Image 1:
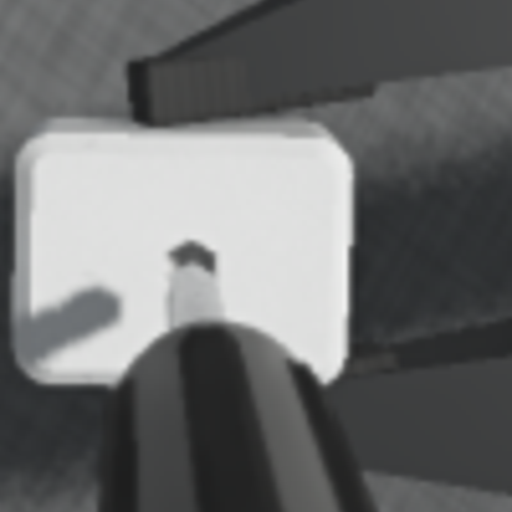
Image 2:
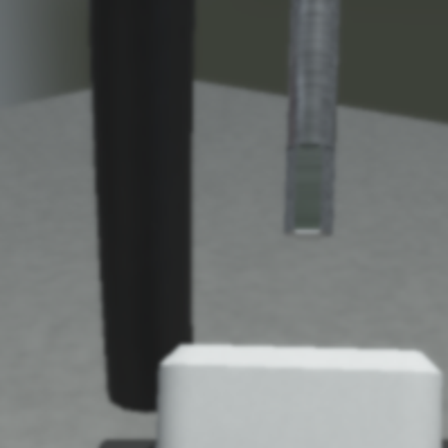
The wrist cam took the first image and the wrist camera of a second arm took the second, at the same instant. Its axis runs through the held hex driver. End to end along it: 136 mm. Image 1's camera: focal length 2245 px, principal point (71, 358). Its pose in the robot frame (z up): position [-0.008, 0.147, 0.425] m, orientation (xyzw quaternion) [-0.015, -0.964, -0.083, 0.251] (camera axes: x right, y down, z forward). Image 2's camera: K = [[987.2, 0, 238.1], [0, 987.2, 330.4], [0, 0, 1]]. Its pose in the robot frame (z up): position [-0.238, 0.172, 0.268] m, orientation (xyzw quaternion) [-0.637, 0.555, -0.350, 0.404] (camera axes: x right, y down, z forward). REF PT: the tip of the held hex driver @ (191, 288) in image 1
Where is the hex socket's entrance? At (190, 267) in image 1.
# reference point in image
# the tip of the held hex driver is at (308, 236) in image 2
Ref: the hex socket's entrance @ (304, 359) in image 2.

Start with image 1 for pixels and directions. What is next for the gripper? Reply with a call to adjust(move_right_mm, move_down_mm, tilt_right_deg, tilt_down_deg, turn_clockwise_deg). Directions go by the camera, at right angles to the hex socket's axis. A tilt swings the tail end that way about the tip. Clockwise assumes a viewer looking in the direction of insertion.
adjust(0.1, 0.0, -1, 0, 0)
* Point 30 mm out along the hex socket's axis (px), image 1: (195, 316)
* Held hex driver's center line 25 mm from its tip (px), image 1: (199, 333)
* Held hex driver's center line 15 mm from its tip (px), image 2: (312, 108)
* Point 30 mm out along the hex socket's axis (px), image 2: (312, 101)
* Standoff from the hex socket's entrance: 14 mm
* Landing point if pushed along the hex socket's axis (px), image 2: (304, 359)
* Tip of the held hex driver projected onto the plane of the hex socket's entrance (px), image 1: (188, 267)
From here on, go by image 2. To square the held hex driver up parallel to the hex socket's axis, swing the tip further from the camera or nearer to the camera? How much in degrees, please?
1° nearer
